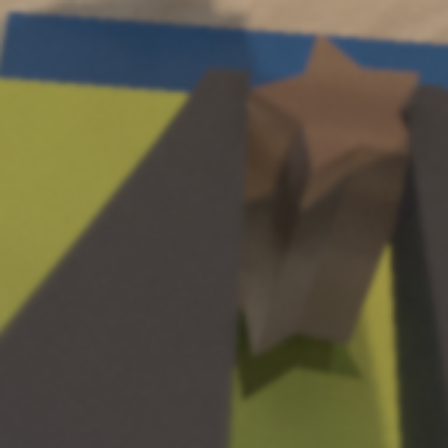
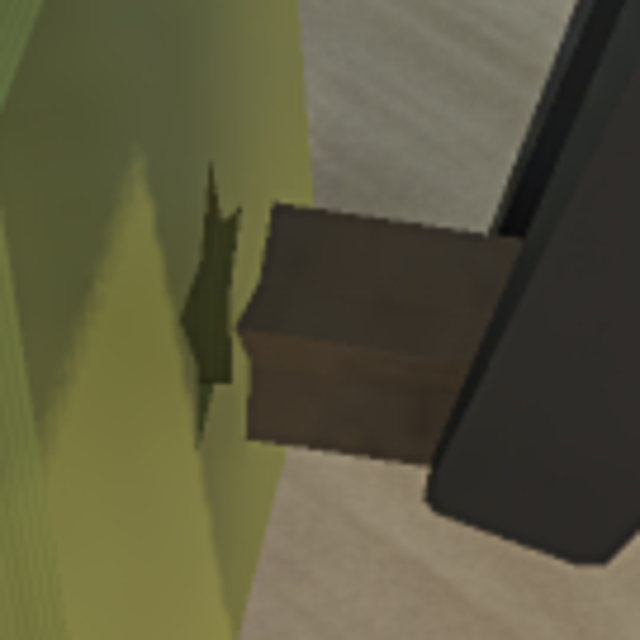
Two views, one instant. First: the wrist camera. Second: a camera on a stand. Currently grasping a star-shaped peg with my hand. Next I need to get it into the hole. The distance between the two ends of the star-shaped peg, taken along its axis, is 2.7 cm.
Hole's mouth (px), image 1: (280, 320)
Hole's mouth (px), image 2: (212, 305)
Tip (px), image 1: (283, 294)
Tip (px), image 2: (269, 318)
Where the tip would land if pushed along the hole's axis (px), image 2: (213, 314)
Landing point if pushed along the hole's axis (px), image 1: (280, 314)
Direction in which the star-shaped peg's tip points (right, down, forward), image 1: [-0.11, 0.62, 0.78]
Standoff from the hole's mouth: 3 mm
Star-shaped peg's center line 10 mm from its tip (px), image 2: (433, 343)
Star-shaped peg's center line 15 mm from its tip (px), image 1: (315, 193)
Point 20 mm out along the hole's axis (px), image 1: (297, 185)
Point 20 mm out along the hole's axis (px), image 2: (548, 331)
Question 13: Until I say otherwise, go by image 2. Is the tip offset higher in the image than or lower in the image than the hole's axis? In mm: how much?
0 mm
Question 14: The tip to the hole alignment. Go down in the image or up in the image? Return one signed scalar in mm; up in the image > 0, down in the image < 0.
0
